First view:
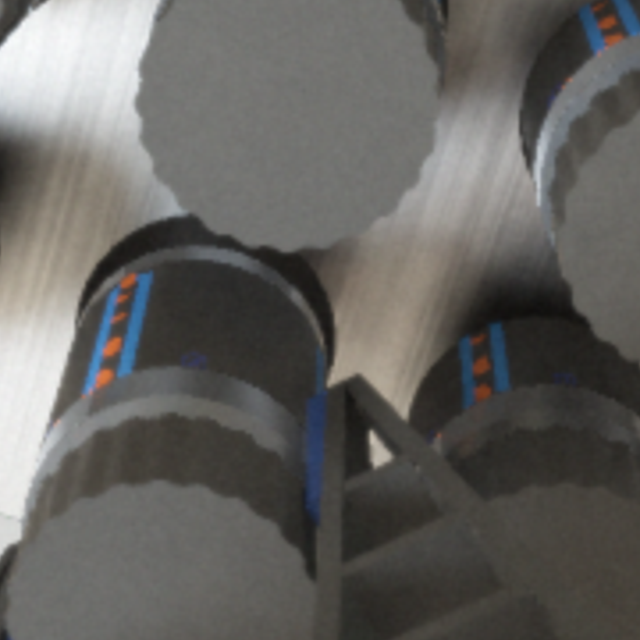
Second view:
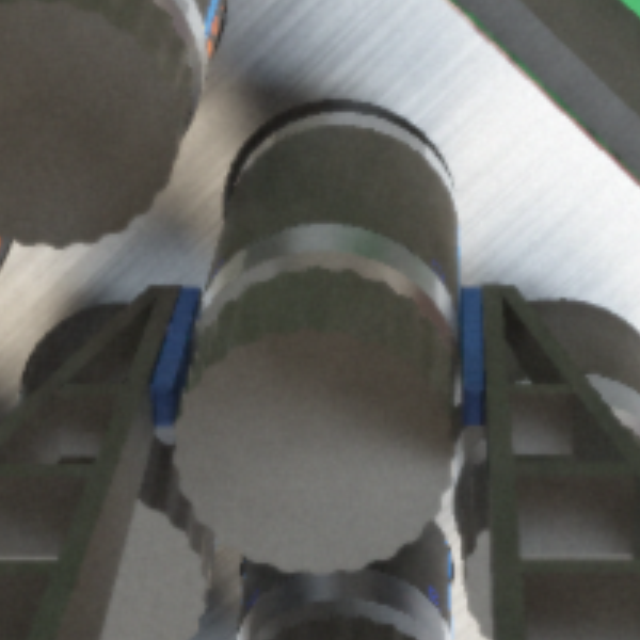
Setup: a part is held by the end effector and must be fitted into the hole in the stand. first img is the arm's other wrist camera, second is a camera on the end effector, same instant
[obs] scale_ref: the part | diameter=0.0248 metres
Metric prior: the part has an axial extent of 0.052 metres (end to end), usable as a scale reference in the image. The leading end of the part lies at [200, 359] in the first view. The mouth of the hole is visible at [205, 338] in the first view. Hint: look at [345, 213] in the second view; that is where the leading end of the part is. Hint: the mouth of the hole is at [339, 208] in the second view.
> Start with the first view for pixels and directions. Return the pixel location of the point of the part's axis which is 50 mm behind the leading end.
[164, 611]
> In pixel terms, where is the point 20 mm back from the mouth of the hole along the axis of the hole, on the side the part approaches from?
[185, 417]
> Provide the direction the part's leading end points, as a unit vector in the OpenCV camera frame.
[0.00, -0.38, 0.92]
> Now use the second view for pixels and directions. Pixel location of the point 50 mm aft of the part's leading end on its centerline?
[315, 444]
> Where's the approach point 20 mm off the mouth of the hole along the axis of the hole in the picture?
[334, 290]
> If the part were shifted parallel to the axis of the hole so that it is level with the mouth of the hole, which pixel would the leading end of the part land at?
[346, 202]
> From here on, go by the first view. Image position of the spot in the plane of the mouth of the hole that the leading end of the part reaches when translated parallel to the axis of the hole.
[202, 348]
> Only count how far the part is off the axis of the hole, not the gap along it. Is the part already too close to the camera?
No
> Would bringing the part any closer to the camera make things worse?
No
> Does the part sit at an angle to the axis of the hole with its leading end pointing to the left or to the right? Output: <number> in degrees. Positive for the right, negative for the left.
-2
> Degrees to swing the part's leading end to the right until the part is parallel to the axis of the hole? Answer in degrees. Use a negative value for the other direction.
2
